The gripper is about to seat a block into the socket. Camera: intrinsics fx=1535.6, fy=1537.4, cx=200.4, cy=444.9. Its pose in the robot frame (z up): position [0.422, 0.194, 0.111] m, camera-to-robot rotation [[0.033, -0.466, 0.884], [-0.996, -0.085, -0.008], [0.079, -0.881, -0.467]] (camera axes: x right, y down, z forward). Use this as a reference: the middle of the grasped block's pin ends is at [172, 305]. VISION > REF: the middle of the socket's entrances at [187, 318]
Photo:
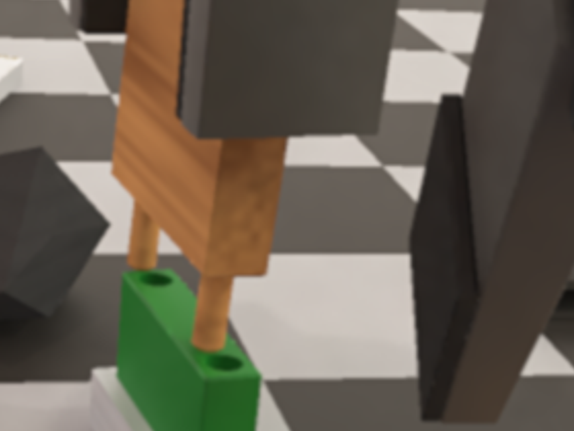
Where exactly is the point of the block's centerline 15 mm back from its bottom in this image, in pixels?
[185, 203]
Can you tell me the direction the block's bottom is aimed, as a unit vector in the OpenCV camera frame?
[-0.13, 0.88, 0.45]
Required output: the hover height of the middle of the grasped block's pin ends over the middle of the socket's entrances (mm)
0.2
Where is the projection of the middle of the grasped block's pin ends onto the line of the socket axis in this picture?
[188, 317]
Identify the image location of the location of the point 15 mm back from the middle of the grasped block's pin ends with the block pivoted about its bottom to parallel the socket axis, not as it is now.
[179, 203]
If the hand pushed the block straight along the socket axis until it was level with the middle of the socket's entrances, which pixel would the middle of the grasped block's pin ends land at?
[172, 306]
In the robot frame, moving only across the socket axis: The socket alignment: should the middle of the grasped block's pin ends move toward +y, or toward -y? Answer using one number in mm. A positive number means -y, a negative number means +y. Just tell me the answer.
2.4
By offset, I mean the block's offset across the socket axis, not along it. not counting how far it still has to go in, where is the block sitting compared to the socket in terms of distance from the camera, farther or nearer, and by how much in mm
farther, 3.9 mm
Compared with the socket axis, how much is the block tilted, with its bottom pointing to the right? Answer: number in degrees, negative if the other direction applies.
-3.0
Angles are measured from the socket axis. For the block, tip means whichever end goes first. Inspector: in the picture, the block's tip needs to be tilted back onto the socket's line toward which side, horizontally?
Right
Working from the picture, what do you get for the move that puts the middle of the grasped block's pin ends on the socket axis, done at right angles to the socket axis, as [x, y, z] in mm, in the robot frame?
[-3.8, -2.4, 0.0]
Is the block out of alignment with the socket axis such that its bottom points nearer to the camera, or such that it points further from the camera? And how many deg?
1.1 deg nearer
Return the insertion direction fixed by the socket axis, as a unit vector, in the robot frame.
[0.00, 0.00, -1.00]
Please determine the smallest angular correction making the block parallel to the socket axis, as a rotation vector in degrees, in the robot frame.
[-3, -1, 0]
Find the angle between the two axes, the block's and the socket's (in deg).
3.2
